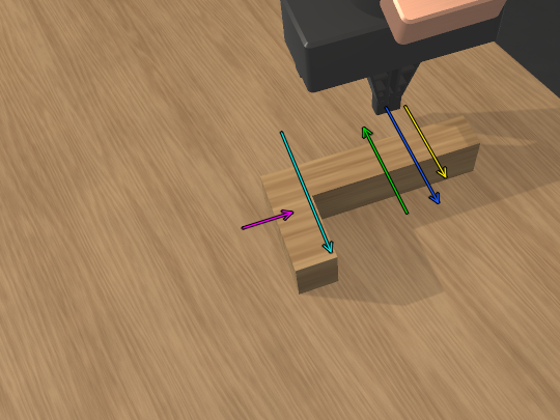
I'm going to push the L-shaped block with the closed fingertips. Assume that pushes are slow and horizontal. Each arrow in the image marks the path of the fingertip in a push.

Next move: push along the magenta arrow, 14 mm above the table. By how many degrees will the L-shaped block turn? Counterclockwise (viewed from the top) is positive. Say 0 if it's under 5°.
0
